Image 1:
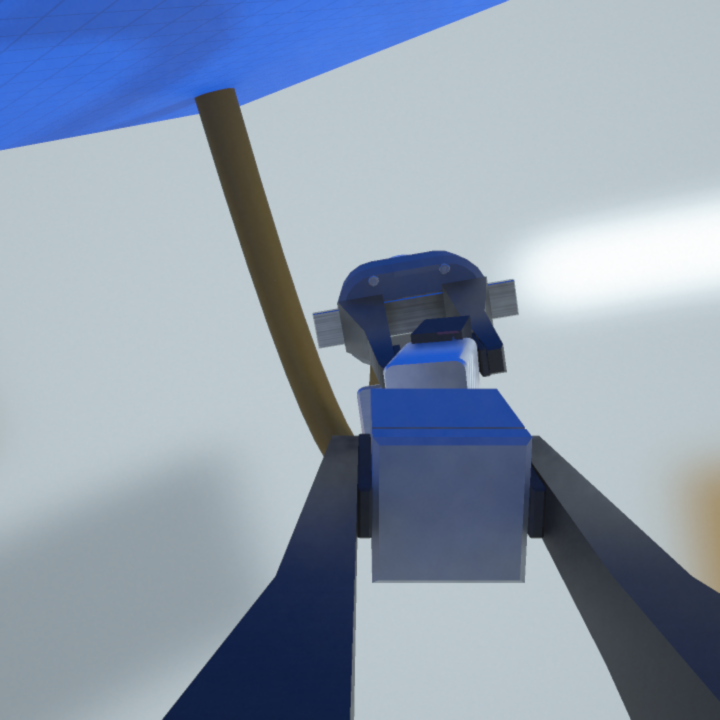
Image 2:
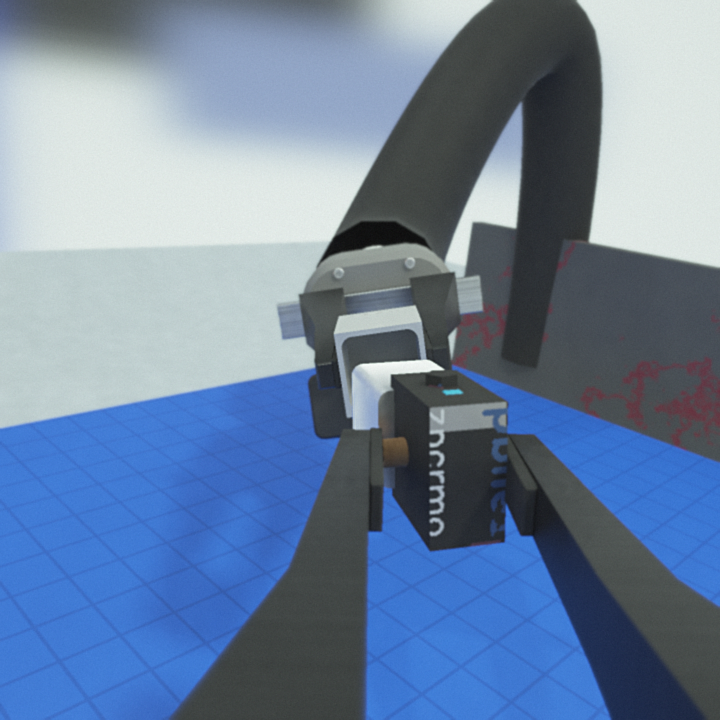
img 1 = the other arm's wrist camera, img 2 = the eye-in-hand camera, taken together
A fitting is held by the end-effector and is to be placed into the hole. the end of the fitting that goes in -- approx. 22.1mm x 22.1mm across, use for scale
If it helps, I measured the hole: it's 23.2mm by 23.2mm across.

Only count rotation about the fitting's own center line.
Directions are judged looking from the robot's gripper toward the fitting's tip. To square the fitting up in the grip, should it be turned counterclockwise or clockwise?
Clockwise
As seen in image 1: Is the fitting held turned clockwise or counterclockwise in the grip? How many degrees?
Clockwise, 2.6°
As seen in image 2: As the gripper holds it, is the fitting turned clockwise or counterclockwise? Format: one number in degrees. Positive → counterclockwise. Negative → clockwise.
2.6
